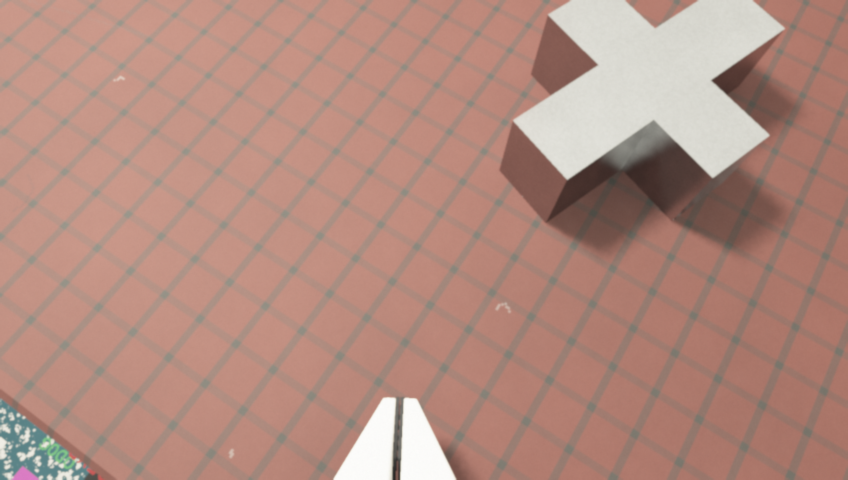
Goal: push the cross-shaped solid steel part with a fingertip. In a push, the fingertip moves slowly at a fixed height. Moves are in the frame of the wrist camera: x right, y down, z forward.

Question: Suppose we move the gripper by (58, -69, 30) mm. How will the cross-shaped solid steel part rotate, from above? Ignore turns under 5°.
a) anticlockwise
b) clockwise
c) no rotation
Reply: c

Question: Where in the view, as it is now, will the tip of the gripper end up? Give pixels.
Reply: (623, 114)

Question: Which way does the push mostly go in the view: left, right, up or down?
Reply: up
